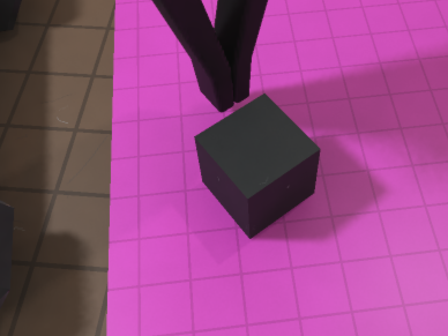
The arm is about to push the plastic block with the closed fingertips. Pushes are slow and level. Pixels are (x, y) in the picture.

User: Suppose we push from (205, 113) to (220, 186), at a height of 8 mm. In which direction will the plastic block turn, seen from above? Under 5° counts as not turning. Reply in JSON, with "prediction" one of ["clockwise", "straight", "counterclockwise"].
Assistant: {"prediction": "counterclockwise"}
